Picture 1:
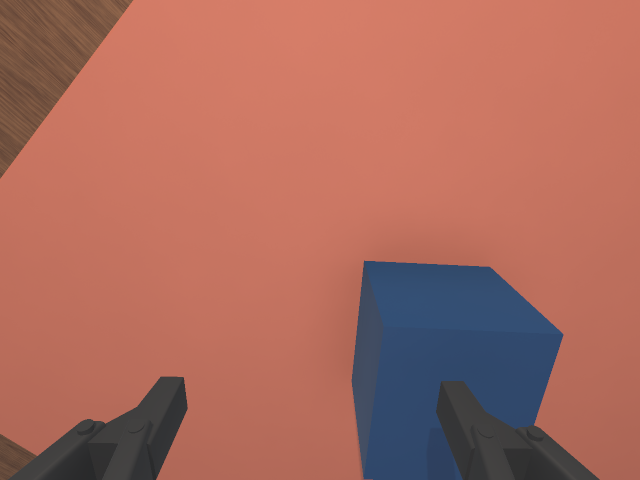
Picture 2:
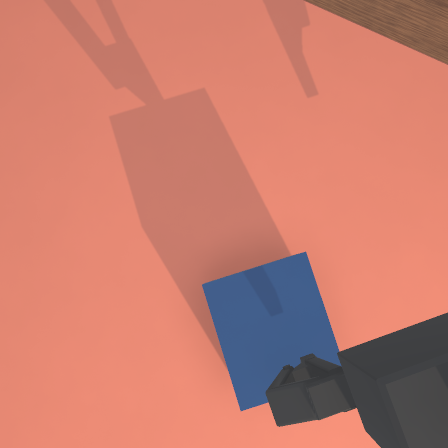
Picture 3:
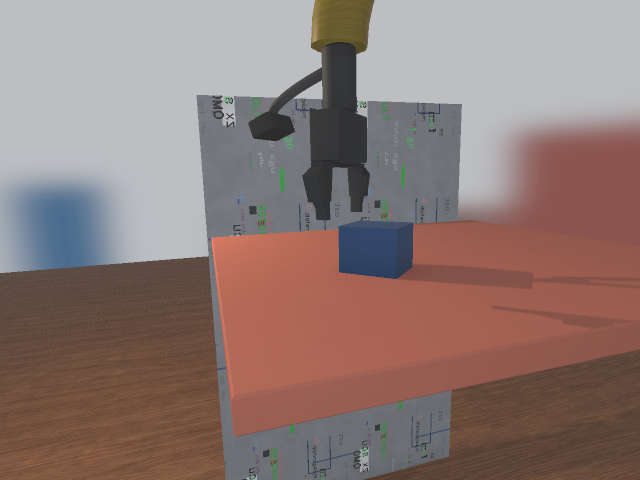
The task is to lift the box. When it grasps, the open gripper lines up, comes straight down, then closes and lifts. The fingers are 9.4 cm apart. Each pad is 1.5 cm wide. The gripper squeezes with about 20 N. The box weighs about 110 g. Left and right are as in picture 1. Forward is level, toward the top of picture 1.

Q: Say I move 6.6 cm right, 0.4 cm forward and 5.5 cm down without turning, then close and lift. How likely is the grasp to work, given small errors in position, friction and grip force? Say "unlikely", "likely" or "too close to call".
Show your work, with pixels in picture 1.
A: Open fingertips: [350, 307] and [533, 310]
Their height above the table: 3.1 cm
Way in: clear.
The fingers overlap it by 3.7 cm from their tips.
Width at the pads: 7.5 cm
Once gripped, the pads press on it head-on.
Weight: about 110 g
Center of mass: [432, 363], 3.2 cm horizontally from the middle of where it's gripped
The pads can hold that.
Answer: likely

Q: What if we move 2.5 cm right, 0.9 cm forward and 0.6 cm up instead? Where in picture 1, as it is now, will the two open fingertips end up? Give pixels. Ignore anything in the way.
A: [249, 385] and [518, 390]

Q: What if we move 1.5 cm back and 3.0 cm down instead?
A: [212, 371] and [414, 374]
